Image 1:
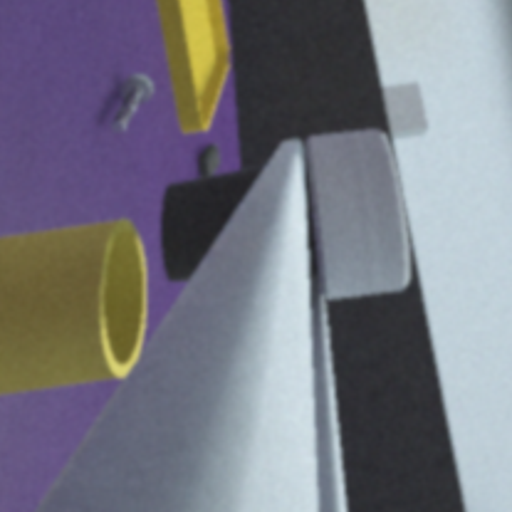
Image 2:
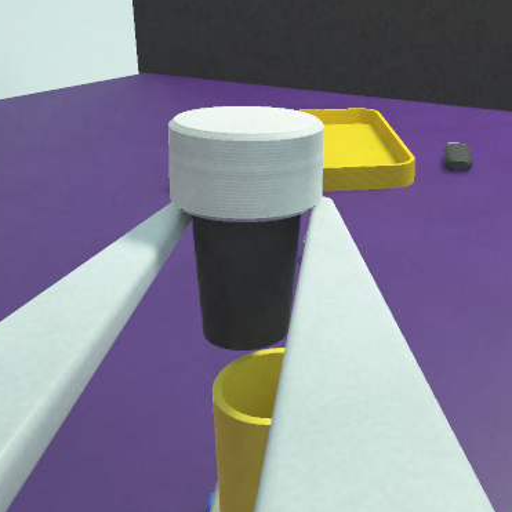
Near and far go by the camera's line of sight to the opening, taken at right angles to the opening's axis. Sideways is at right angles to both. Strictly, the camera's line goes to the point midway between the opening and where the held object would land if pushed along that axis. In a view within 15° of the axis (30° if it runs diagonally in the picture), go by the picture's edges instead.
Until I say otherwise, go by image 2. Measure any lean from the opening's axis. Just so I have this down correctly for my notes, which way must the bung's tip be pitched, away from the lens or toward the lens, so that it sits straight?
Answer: Away
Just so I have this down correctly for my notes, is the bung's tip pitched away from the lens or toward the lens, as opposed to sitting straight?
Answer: Toward
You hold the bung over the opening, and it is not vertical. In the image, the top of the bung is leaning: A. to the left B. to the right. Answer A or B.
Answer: B
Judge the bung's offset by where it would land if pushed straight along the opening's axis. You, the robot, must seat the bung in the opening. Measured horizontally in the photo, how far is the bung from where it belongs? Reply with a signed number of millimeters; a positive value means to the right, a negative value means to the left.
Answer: -5 mm
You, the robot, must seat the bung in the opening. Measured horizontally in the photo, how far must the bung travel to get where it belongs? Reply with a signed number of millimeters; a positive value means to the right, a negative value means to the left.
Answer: +5 mm
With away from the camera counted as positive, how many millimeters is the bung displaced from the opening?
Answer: 8 mm
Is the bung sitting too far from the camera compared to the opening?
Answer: Yes
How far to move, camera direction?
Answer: 8 mm toward the camera.
